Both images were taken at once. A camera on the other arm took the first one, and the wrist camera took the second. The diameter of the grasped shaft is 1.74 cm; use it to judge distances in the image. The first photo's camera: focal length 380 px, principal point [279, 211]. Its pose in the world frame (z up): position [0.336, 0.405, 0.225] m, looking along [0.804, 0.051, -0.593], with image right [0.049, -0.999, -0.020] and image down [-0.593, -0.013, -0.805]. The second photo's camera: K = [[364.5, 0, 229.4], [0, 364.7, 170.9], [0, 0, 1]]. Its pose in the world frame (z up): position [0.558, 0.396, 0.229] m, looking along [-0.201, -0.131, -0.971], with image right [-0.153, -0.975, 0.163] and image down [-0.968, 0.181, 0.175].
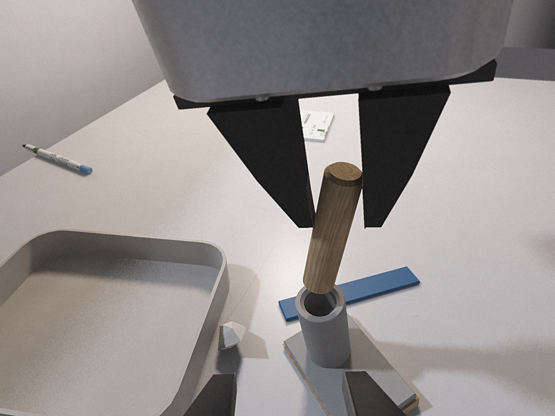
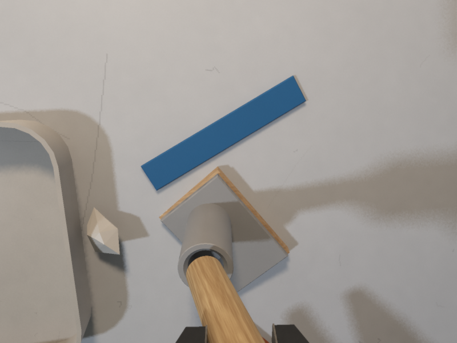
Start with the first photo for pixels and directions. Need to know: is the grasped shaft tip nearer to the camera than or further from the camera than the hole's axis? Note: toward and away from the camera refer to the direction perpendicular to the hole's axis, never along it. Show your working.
The first photo: tip at [318, 283], hole at [319, 300]
The second photo: tip at [203, 271], hole at [205, 268]
Let g be the gap along the axis, d the offset away from the first photo's camera, and s the offset to the right in the first photo
s ≈ 0.7 mm
In the first photo it looks 9.0 mm out along the axis: 0.58 g + 0.81 d = 9.0
In the second photo it looks 1.3 mm out along the axis: 0.53 g - 0.8 d - 0.28 s = 1.3
Solving: g = 9.4 mm, d = 4.4 mm
=> further
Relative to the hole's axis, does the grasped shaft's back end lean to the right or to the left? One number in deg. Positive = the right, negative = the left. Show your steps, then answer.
Tip at [318, 283]
50 mm back along its center line: [334, 214]
If it were straight, that would be at [305, 216]
The difference has a component of 28.8 px to the right
At about 2.18 px/mm, that's 28.8 / 2.18 = 13.2 mm
Its back end leans asin(13.2 / 50) = 15° that way, so its tip points to the left
=> +15
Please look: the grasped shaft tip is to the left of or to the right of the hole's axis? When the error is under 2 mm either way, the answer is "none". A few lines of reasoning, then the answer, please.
Tip at [318, 283], hole at [319, 300]
Gap along the axis ≈ 9.4 mm
Pushed straight in, it lands at [319, 293]
Its miss has a component of 1.3 px to the right
Scale that way ≈ 1.8 px/mm
Offset = 1.3 / 1.8 = 0.7 mm
=> none
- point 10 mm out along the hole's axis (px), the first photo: [317, 289]
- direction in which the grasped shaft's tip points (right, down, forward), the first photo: [-0.09, 0.76, 0.65]
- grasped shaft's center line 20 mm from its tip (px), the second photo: [213, 294]
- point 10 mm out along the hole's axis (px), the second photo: [204, 280]
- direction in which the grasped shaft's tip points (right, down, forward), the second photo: [-0.28, -0.22, 0.93]
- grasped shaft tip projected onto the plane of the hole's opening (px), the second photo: [204, 260]
